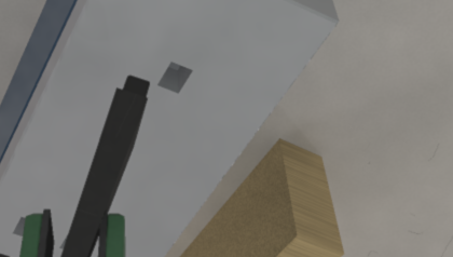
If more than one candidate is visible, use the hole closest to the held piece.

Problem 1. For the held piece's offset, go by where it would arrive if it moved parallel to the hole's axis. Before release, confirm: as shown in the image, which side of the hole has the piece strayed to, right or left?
Left
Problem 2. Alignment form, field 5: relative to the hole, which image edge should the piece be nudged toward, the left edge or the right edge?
Right edge
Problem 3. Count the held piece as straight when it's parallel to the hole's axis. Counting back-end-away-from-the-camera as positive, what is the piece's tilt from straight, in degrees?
14 degrees
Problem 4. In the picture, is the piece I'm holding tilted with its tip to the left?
No
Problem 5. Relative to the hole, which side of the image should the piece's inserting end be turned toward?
Left
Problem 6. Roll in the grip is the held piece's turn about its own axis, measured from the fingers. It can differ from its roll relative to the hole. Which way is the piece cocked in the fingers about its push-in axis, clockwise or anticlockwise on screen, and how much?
clockwise, 10°
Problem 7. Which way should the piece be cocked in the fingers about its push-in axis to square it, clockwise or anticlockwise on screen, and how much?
anticlockwise, 10°
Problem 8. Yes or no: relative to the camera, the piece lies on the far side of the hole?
No
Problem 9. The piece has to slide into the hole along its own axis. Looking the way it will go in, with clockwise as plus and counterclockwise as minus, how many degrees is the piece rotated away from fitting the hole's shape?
-14°
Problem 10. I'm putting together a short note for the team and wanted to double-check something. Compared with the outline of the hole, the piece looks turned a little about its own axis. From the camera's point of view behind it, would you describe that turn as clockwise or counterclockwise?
Counterclockwise
